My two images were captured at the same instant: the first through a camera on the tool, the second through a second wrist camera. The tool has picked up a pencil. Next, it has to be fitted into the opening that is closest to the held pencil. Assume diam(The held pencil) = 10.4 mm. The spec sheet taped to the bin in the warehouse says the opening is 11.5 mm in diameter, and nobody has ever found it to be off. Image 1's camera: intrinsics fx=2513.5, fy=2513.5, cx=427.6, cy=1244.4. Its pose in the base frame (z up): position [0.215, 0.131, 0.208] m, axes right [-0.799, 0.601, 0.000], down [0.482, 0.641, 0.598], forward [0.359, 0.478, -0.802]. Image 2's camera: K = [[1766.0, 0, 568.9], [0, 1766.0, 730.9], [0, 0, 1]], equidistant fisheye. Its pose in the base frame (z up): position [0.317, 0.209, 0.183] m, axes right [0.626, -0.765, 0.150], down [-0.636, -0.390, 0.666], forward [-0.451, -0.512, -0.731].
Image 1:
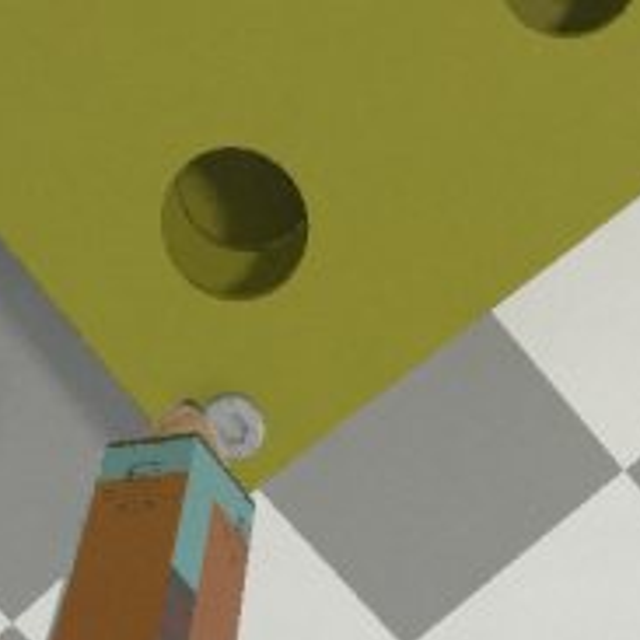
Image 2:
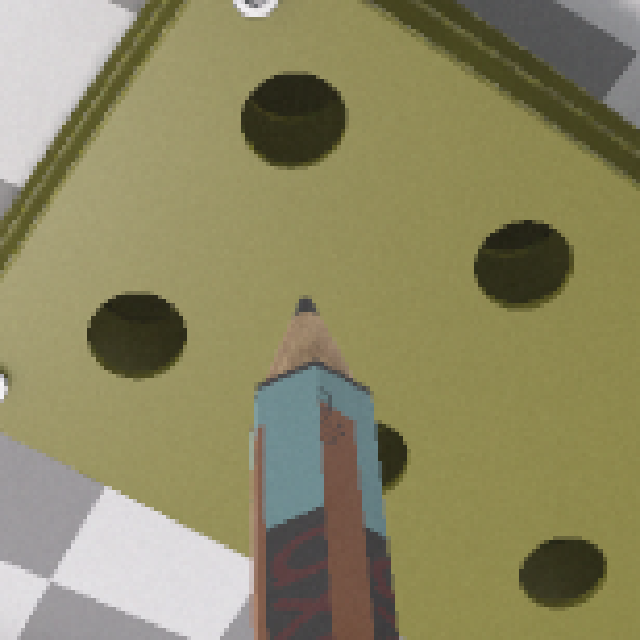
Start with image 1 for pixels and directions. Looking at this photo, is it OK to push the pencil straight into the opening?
Yes. It's lined up and straight, so slide it straight in.
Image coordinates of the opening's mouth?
(234, 225)
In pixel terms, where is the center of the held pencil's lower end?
(190, 405)
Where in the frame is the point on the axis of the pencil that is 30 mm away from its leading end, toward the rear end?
(151, 587)
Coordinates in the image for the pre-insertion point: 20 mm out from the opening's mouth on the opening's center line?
(217, 302)
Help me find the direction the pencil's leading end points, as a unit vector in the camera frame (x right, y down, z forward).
[-0.01, -0.60, 0.80]
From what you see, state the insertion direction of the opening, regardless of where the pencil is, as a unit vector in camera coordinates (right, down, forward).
[0.00, -0.60, 0.80]
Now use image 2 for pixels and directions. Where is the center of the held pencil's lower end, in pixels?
(305, 302)
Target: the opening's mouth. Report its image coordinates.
(294, 121)
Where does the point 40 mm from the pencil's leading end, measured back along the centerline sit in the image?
(319, 577)
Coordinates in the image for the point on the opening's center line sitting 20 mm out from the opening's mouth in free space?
(297, 197)
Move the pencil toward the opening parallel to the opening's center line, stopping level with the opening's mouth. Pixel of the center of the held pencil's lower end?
(296, 120)
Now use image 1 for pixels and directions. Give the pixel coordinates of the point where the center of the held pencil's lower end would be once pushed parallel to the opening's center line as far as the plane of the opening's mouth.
(231, 226)
